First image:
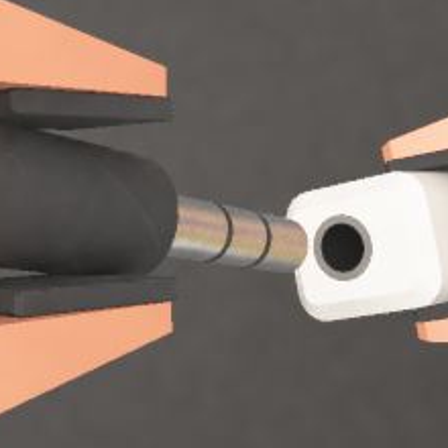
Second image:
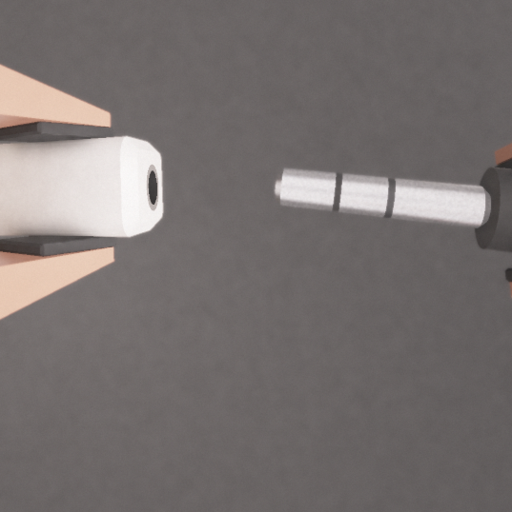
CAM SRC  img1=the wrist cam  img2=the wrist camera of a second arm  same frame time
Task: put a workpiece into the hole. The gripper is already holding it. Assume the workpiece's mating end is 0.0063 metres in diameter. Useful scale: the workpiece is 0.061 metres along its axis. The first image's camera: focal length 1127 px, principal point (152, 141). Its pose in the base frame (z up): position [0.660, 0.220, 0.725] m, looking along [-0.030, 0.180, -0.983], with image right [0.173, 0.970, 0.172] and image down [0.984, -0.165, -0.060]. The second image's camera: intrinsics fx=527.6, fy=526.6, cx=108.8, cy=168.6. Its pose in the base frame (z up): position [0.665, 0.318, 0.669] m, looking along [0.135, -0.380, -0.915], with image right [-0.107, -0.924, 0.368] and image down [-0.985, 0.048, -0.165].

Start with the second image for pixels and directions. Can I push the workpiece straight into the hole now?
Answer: No. Tilt the workpiece's back end 8° up in the image, pivoting on its tip. Shift the workpiece 6 mm away from the camera. Then slide it straight in.

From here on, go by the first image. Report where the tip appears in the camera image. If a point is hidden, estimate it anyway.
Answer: (289, 246)

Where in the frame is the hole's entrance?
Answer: (342, 247)

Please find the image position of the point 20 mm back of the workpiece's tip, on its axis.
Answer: (188, 228)

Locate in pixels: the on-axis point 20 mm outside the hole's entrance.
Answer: (261, 255)

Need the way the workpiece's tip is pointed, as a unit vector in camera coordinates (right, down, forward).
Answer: [0.61, 0.17, 0.77]

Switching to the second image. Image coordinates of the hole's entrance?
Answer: (152, 187)

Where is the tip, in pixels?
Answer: (276, 185)

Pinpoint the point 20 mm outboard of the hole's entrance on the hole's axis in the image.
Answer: (258, 184)

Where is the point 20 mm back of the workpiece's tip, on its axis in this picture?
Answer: (410, 200)

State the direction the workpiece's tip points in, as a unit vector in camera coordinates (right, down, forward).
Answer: [-0.92, -0.10, 0.37]

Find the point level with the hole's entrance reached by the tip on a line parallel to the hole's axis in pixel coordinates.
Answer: (144, 189)

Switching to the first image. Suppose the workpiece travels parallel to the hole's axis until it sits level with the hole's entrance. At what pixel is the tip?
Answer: (382, 238)

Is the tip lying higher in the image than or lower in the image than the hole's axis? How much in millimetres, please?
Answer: 1 mm higher
